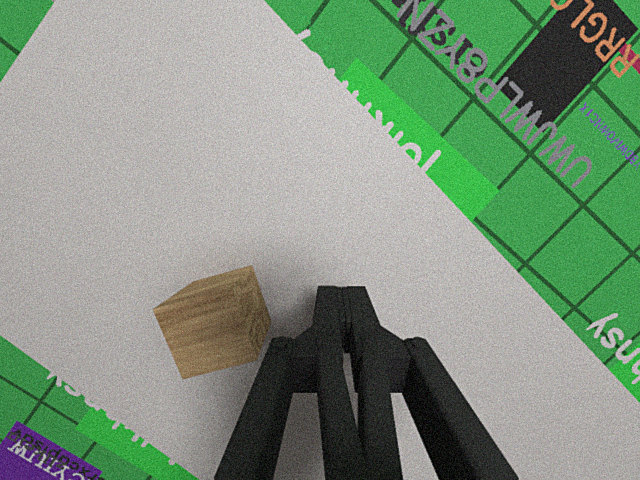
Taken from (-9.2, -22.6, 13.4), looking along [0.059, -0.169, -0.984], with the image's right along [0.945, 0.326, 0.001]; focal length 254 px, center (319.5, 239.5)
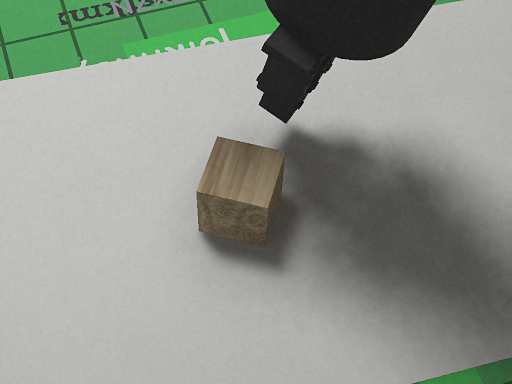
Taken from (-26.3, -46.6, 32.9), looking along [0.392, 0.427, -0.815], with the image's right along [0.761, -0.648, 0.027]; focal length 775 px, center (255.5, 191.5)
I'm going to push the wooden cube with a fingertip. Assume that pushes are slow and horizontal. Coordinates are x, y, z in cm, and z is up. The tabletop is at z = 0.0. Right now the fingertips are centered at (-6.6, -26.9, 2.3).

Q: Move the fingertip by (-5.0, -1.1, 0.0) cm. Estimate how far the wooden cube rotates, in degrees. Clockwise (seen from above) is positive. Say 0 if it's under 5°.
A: -19

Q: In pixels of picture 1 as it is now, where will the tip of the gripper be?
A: (230, 288)

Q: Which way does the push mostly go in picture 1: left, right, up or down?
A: left
